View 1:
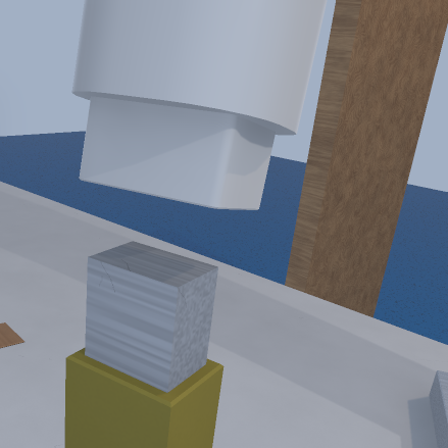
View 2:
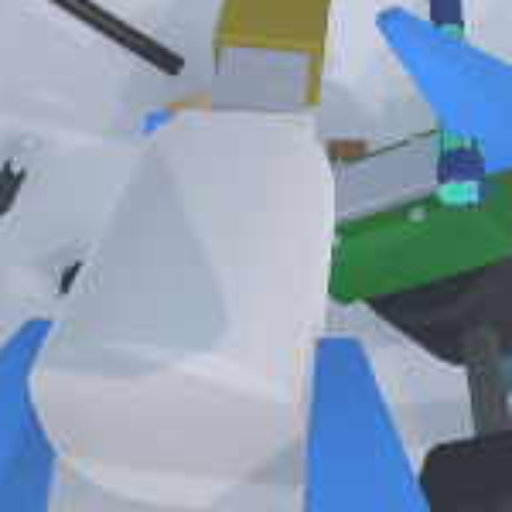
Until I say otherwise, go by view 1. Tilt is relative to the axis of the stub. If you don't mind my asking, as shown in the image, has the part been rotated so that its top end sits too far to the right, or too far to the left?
Its top end sits 5° too far to the right.
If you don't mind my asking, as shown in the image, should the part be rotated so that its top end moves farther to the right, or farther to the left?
Its top end should move 5° farther to the left.
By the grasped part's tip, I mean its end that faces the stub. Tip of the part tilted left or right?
Left
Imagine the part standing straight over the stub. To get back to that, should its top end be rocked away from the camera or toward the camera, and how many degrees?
Toward the camera, 10 degrees.
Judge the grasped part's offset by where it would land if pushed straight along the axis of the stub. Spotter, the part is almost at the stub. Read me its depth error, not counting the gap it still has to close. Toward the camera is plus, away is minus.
-3 mm
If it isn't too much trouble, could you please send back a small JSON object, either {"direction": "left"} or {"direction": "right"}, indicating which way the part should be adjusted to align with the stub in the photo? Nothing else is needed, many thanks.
{"direction": "left"}
